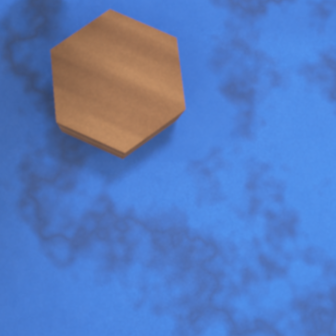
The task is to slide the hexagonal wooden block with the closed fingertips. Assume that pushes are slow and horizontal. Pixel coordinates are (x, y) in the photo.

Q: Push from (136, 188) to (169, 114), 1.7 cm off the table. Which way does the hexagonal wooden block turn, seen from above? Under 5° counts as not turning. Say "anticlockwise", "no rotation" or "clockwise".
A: anticlockwise
